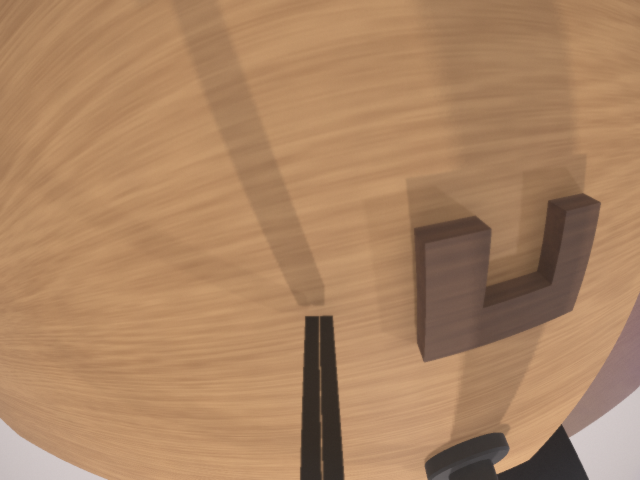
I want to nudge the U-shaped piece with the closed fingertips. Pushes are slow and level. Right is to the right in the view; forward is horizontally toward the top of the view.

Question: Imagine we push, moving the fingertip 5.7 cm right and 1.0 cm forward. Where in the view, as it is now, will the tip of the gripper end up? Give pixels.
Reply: [458, 297]

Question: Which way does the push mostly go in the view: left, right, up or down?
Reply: right

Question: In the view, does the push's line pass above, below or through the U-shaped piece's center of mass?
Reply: Through it

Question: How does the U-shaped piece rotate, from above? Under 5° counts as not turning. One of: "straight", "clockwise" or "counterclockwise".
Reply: straight

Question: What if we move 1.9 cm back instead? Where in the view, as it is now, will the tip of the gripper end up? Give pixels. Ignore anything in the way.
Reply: [319, 352]
